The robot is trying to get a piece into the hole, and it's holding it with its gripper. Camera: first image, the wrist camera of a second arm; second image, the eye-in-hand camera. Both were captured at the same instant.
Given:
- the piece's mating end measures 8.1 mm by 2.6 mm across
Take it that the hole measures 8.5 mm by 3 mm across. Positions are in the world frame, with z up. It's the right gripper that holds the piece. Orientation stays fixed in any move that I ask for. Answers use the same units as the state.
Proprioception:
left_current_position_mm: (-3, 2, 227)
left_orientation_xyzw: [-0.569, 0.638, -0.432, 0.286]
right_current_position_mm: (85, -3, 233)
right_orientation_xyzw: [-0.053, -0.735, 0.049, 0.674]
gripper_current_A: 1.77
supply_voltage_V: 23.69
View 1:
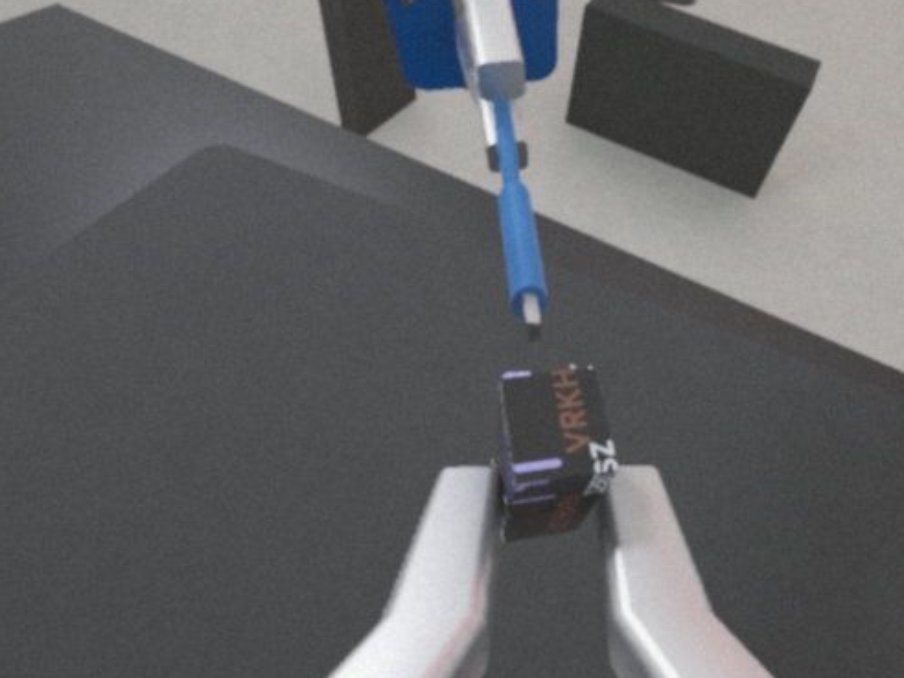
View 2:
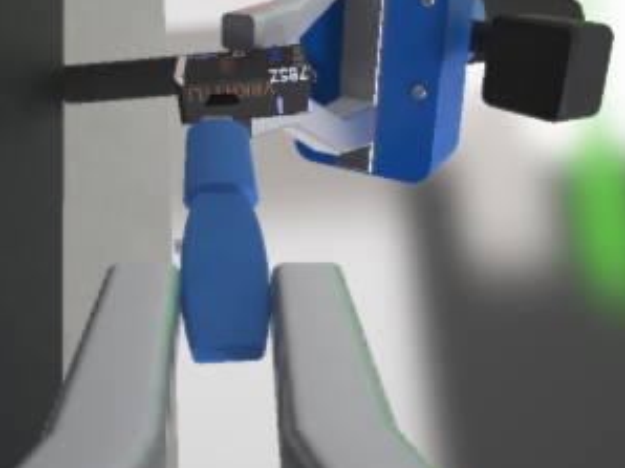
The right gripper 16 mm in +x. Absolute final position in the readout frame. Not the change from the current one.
(101, -3, 233)
